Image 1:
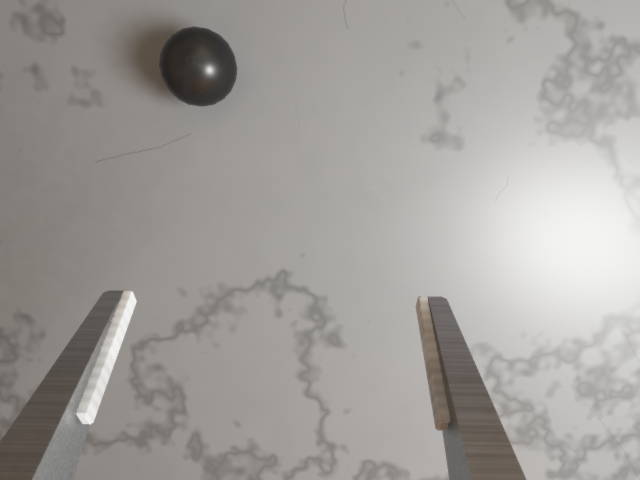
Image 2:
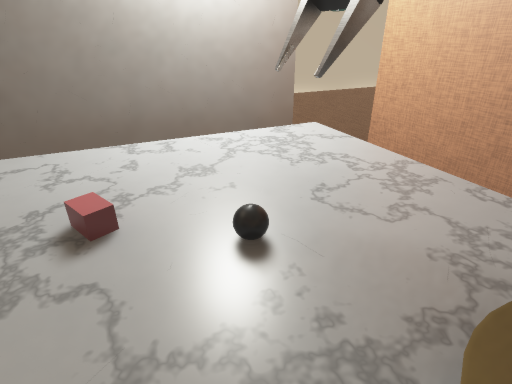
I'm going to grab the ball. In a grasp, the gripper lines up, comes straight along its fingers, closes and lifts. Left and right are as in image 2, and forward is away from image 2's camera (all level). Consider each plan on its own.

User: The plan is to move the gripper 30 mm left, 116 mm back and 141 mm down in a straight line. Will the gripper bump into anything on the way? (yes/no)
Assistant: yes

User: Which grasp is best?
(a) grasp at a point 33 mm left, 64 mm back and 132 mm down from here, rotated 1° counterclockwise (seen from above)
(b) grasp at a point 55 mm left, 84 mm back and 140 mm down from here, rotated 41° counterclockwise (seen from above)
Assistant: (b)

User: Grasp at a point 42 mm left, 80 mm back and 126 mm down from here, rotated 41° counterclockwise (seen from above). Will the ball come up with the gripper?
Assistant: Yes

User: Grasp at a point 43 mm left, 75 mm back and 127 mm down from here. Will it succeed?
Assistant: Yes

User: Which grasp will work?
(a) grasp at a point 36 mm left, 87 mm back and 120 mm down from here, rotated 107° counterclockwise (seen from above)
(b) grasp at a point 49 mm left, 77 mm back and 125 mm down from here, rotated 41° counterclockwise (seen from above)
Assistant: (b)

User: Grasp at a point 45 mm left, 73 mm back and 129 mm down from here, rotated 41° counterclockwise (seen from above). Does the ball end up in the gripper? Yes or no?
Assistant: Yes

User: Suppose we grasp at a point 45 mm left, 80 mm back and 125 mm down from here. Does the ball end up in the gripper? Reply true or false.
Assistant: true
